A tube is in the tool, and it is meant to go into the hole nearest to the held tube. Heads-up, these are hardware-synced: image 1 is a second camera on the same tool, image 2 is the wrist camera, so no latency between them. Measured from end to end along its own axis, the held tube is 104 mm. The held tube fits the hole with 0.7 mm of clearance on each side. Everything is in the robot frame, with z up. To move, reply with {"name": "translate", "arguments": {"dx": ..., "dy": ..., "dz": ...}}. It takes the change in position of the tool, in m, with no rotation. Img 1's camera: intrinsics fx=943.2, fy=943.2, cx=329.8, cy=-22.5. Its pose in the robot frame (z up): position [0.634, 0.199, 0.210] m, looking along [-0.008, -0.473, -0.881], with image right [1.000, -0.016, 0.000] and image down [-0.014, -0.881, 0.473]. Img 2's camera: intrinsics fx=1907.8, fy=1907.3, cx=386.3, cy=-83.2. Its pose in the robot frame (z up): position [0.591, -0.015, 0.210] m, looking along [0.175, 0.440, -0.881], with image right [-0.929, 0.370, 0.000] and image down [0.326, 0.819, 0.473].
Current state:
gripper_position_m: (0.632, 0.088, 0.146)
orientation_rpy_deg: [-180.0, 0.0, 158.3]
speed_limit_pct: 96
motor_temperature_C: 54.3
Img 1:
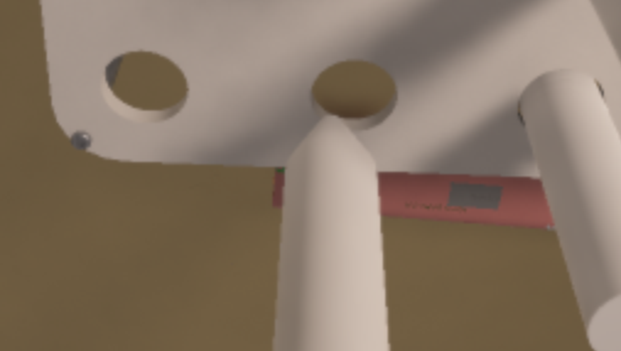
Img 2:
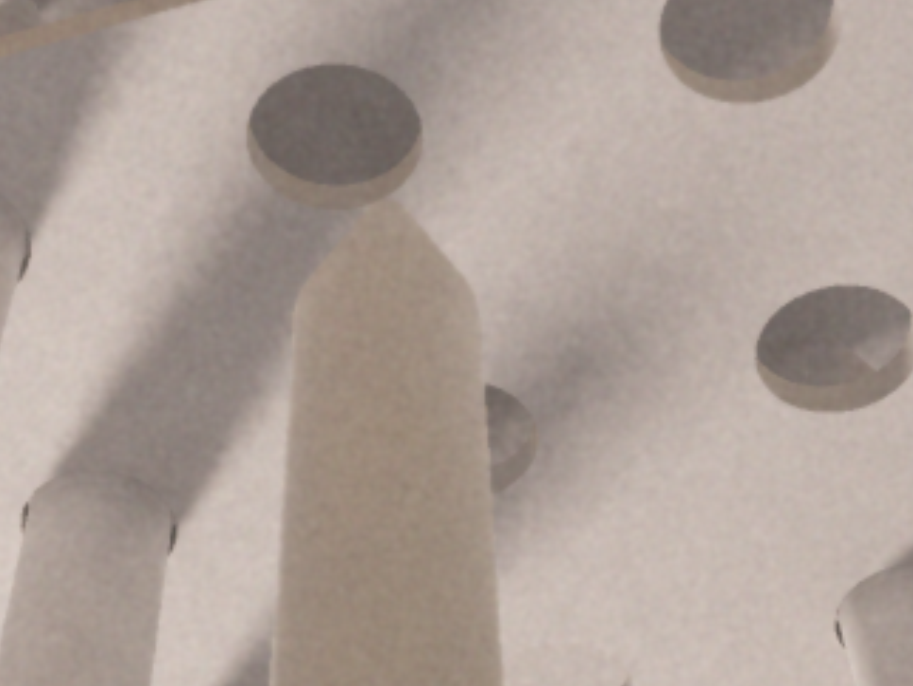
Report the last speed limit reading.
96%
